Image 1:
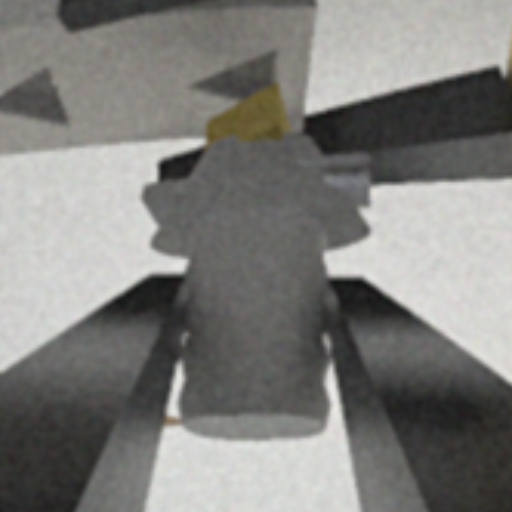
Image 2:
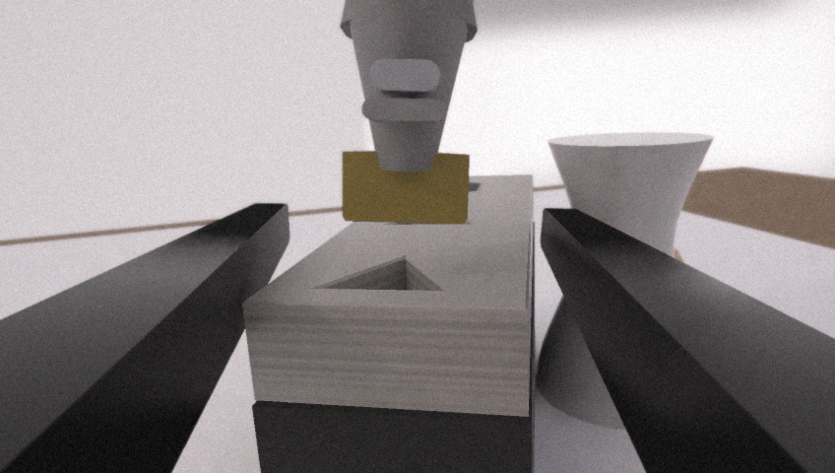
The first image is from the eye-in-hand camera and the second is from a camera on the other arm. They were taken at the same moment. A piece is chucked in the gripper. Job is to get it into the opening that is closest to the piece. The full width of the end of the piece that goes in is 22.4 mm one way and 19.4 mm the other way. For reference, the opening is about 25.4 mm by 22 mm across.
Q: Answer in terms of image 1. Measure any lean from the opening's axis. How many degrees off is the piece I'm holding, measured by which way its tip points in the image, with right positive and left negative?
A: 5°
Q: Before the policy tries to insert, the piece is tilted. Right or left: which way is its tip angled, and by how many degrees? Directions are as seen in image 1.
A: Right, 5 degrees
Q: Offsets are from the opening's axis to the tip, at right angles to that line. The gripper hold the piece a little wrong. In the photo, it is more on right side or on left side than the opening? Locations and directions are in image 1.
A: Right side
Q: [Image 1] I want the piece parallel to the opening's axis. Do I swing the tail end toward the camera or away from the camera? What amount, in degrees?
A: 4° away
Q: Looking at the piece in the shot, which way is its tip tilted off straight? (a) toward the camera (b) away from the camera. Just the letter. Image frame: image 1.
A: b
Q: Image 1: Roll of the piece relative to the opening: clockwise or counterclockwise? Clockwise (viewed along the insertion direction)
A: Counterclockwise
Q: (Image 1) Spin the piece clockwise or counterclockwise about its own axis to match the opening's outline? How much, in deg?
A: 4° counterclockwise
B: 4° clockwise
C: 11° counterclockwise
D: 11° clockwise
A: D
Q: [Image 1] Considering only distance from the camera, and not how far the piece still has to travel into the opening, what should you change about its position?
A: Move it farther from the camera
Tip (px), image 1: (259, 113)
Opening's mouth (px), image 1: (246, 84)
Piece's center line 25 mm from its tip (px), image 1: (258, 203)
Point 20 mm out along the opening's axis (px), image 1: (251, 150)
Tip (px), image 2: (405, 217)
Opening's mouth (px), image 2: (389, 276)
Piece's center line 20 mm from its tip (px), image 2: (407, 110)
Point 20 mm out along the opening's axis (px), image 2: (382, 177)
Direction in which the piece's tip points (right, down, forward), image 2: [-0.02, 0.99, 0.17]
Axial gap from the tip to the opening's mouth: 13 mm
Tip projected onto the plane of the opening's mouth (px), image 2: (409, 280)
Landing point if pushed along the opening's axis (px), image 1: (256, 72)
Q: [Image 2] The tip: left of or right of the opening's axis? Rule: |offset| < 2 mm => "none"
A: Right
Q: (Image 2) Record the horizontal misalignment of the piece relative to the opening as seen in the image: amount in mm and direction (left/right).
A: 4 mm right
